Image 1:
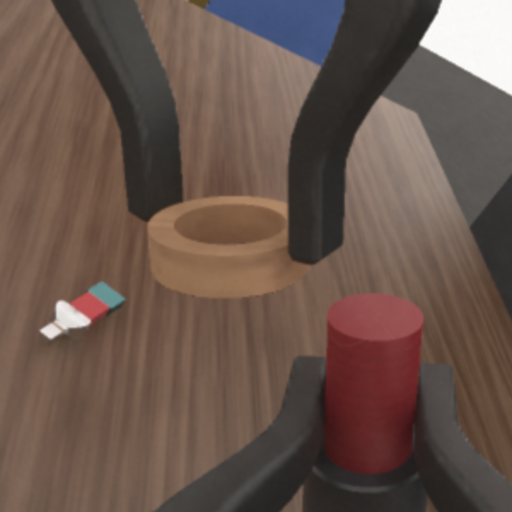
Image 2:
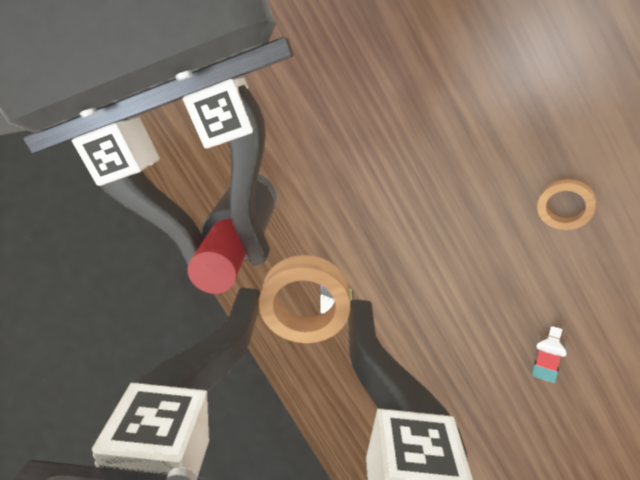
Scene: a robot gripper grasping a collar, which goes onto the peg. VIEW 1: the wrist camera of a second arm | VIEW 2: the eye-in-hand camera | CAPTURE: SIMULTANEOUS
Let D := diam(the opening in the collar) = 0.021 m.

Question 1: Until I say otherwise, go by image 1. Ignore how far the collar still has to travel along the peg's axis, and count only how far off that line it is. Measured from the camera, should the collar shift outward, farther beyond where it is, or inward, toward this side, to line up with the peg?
Inward

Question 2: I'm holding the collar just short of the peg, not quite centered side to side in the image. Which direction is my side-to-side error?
Leftward.
